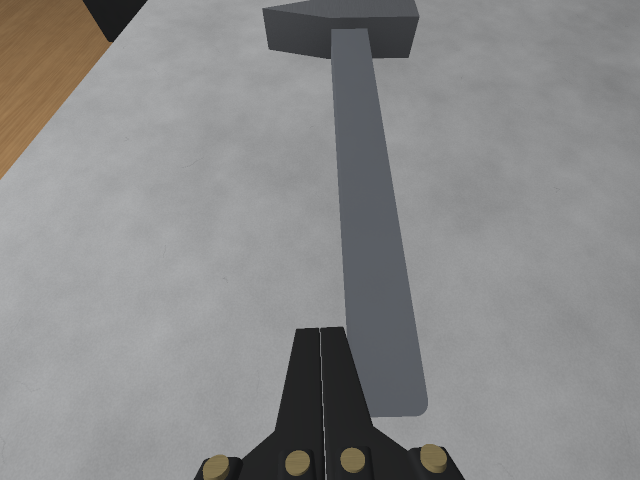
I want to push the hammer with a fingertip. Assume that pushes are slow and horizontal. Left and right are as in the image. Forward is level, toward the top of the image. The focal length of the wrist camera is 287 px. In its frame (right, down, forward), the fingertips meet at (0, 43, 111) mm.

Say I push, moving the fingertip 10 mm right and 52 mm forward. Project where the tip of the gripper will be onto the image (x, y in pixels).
(341, 232)

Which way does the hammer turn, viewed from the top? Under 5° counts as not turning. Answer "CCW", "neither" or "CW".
neither
